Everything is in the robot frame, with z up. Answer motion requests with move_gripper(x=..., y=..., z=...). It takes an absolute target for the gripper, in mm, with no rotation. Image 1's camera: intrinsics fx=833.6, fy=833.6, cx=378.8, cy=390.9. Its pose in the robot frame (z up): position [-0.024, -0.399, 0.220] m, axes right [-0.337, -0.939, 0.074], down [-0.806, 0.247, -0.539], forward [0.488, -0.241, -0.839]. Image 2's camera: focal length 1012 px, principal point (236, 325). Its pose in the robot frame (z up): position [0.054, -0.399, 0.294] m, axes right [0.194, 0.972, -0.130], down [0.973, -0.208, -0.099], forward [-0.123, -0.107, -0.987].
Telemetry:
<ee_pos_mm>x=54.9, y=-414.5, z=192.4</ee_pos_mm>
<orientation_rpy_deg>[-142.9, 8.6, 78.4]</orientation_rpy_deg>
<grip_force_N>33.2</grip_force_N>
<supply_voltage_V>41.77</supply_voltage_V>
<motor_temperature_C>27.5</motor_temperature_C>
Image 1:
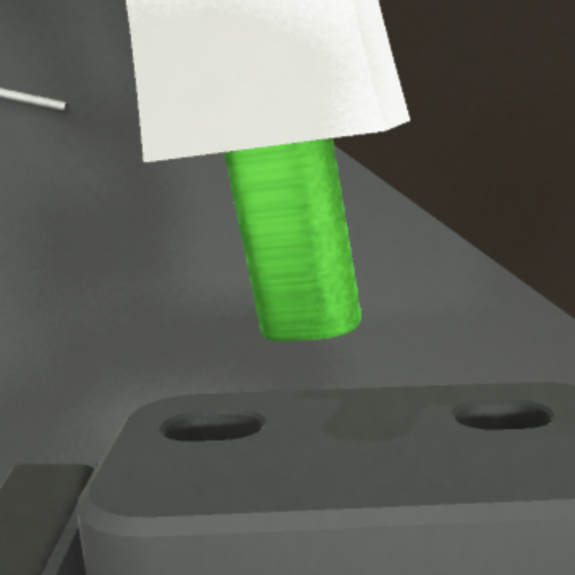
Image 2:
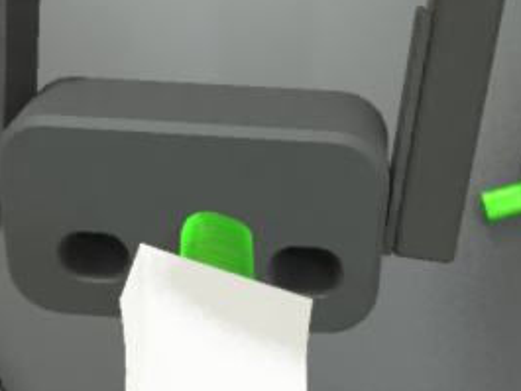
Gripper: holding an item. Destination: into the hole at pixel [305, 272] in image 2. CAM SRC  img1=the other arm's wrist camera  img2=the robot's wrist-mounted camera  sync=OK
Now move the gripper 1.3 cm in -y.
move_gripper(x=54.9, y=-427.5, z=192.4)
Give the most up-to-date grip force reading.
33.2 N
